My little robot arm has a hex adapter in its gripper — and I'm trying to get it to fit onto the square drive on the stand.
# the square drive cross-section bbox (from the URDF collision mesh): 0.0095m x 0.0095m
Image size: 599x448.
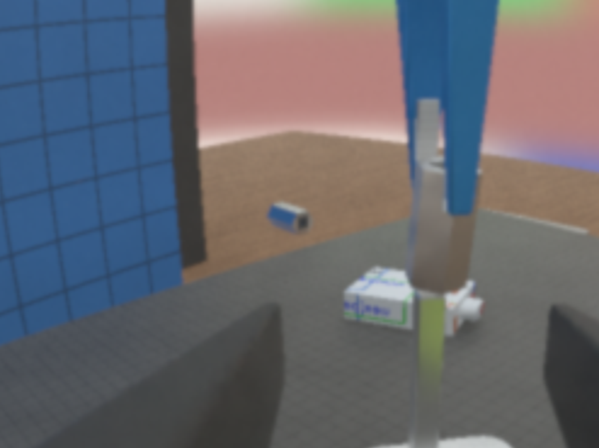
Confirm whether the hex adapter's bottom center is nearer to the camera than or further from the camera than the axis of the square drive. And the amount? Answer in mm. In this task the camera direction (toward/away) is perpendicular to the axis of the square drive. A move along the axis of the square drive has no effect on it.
Hard to tell from this view: somewhere between 6.0 mm nearer and 4.0 mm further. I'd look again from closer, or from another side.
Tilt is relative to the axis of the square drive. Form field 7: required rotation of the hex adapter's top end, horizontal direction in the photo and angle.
Left, 4°
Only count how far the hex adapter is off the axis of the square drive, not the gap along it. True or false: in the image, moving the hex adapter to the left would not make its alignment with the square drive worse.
True
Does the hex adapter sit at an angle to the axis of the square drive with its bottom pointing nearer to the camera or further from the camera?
further
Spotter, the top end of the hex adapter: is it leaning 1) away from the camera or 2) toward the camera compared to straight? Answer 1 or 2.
2
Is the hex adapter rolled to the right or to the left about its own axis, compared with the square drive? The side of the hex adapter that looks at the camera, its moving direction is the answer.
right
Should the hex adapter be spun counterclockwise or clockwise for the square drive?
Clockwise
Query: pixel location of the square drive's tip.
(429, 291)
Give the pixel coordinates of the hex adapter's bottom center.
(434, 281)
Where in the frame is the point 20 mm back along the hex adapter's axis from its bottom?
(441, 226)
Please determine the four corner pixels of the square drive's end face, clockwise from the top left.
(415, 288), (437, 287), (444, 295), (420, 297)
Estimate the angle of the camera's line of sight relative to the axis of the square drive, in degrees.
69°
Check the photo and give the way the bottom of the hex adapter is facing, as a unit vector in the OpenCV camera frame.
[-0.08, 0.86, 0.50]
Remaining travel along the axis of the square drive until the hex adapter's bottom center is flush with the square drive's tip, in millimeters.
3.7 mm
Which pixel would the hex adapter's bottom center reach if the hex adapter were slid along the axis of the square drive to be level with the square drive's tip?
(434, 291)
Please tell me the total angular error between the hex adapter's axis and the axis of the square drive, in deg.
6°
